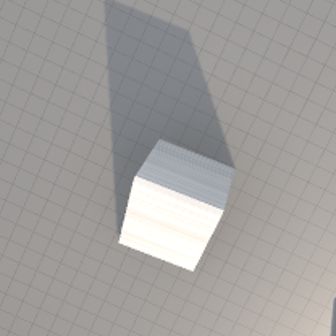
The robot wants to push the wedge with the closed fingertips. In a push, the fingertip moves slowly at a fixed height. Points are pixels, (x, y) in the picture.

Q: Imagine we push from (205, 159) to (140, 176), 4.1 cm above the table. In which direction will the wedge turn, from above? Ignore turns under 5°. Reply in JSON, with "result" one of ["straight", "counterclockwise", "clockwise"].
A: {"result": "counterclockwise"}
